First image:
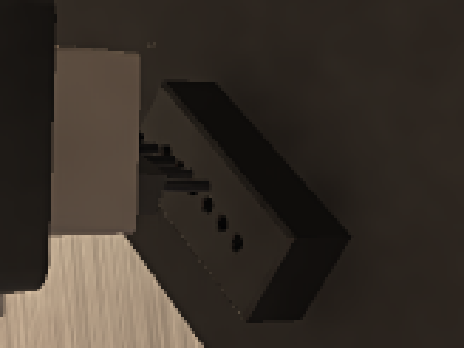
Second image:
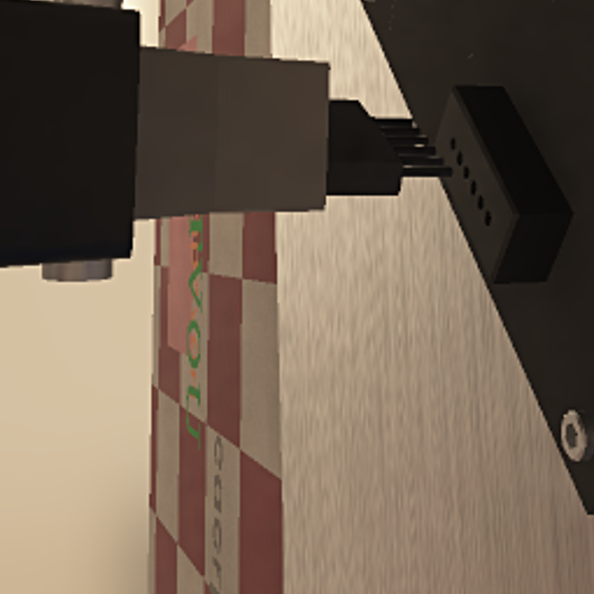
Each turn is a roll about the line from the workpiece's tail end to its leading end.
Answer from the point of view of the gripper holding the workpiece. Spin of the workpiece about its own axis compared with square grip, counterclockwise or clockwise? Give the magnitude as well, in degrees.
23° clockwise
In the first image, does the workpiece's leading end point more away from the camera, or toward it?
away
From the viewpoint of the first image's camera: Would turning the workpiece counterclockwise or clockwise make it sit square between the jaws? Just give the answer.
counterclockwise
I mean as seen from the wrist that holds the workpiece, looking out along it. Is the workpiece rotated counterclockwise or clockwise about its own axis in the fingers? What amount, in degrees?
23° clockwise
